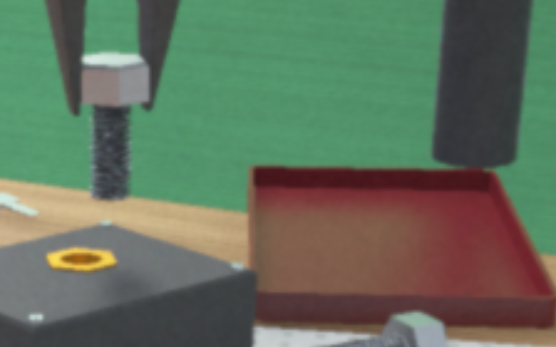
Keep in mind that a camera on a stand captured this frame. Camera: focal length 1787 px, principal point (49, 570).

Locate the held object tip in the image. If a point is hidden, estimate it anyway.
(110, 196)
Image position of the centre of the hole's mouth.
(81, 258)
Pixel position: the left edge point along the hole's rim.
(59, 258)
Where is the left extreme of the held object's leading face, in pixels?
(91, 196)
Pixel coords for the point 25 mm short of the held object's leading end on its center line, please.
(111, 130)
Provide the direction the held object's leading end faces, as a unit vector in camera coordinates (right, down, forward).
[0.00, 0.89, 0.45]
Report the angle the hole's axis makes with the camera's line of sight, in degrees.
73
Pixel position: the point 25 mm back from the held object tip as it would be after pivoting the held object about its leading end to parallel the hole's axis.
(111, 130)
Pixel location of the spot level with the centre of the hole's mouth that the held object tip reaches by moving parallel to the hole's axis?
(109, 256)
